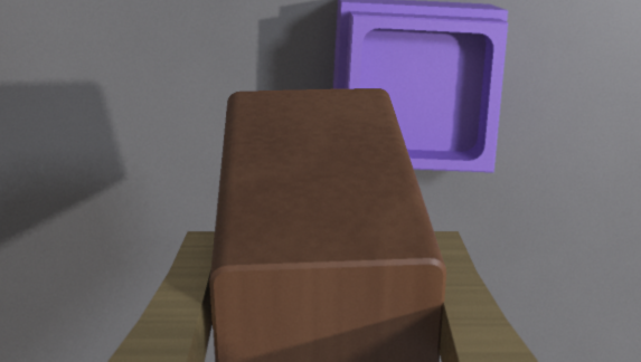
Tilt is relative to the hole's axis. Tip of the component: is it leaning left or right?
Left.

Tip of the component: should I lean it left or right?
Right.

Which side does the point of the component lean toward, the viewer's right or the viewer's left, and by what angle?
The viewer's left, 2°

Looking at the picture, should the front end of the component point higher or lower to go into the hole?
lower

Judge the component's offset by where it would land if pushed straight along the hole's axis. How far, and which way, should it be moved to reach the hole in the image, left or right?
27.2 mm right

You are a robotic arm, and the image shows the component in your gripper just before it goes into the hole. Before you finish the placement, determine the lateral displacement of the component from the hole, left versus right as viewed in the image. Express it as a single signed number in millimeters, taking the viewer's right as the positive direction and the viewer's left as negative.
-27.2 mm

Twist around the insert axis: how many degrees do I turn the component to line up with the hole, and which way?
3°, clockwise

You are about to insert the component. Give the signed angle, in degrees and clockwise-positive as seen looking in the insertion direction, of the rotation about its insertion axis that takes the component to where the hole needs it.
+3°

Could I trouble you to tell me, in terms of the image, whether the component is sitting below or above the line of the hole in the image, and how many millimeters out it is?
Below, 2.0 mm
